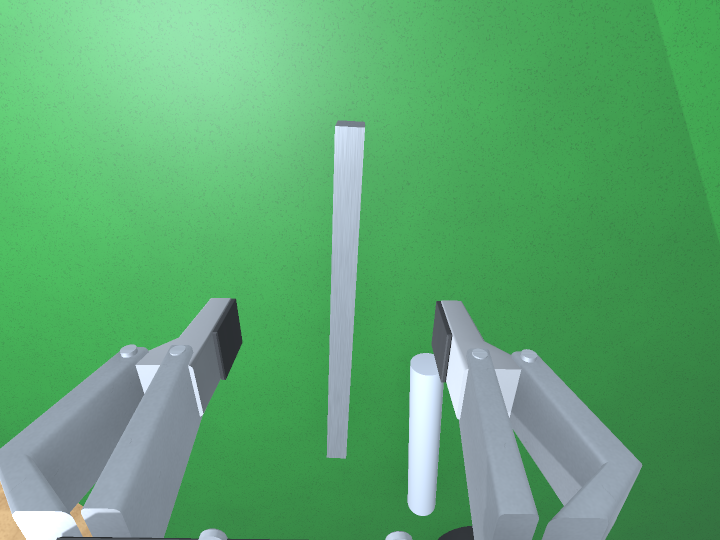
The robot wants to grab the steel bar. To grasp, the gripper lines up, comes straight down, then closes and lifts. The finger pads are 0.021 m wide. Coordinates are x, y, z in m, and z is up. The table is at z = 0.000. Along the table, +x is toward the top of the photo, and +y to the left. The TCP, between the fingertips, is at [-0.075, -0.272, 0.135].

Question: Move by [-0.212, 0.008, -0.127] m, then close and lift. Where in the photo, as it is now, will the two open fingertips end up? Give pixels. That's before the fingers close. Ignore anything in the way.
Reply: [299, 435] and [383, 436]

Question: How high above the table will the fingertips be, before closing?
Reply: 0.008 m

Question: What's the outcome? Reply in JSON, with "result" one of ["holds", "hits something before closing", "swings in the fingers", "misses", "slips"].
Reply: {"result": "swings in the fingers"}

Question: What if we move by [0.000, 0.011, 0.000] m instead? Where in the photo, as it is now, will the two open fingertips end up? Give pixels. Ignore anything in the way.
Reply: [212, 320] and [406, 322]

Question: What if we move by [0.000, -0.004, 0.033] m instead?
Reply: [224, 376] and [461, 379]
